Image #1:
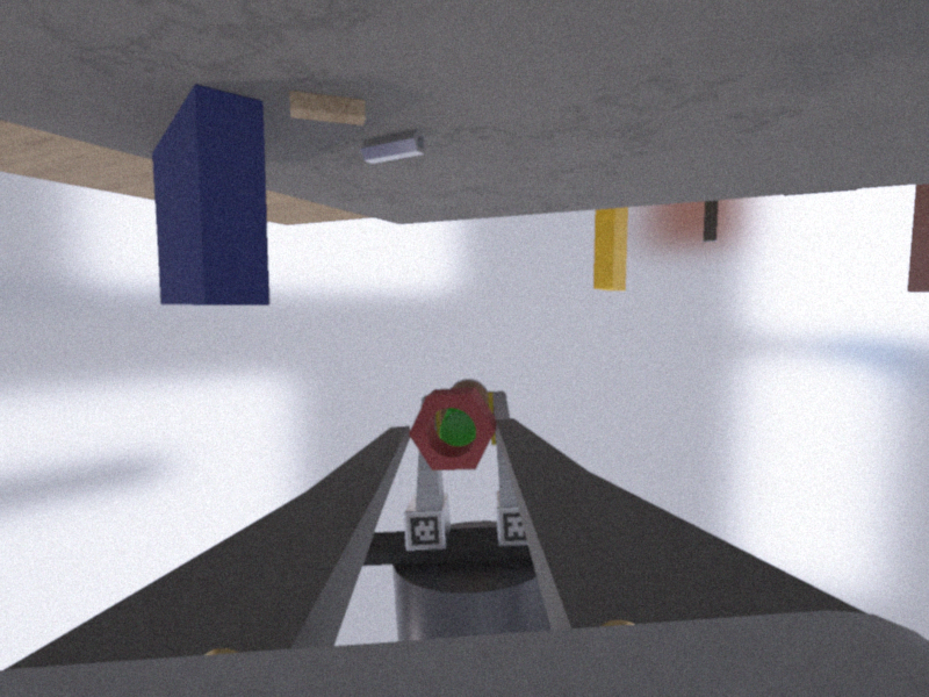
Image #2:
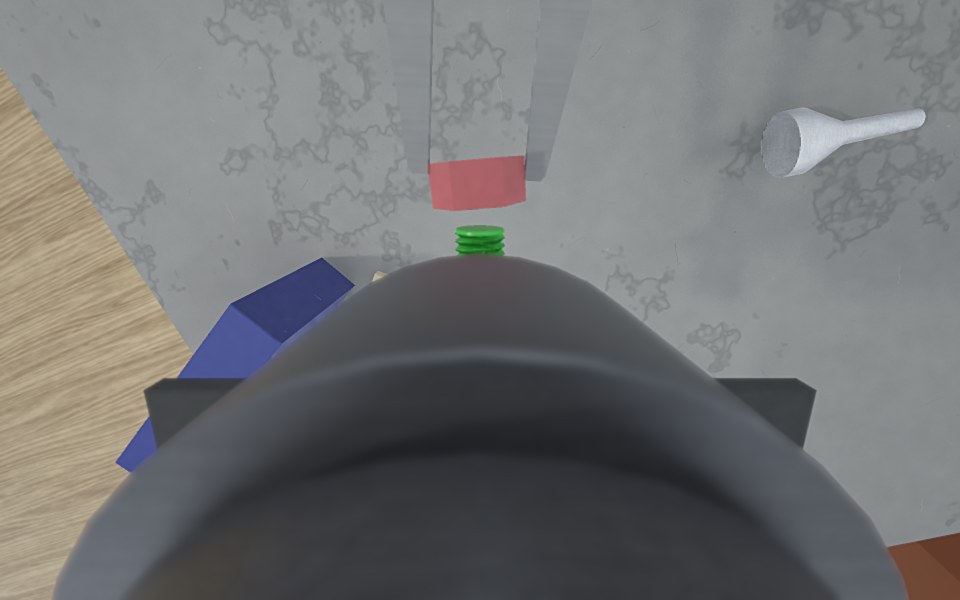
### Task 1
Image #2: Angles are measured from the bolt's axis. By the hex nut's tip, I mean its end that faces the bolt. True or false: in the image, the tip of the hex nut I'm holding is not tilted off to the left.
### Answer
True

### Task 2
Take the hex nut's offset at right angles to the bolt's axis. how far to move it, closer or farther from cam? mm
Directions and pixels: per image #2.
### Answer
closer, 5 mm

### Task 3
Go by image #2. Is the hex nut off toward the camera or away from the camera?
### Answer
away from the camera
